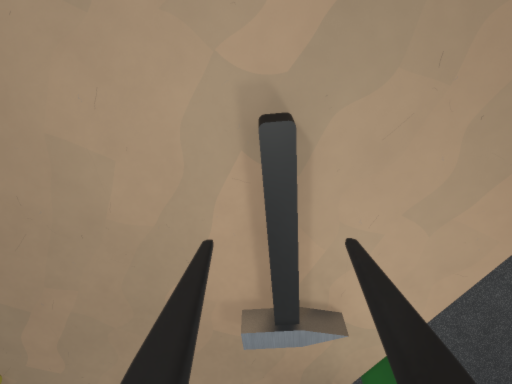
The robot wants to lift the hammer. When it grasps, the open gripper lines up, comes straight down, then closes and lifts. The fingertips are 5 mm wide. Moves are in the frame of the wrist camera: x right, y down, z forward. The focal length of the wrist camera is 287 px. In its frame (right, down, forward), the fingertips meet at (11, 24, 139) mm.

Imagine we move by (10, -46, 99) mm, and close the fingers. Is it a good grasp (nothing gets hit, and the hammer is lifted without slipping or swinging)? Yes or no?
No

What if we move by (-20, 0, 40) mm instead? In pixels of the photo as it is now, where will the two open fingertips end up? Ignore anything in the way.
(190, 231) and (292, 230)

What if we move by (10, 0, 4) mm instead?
(235, 241) and (363, 240)
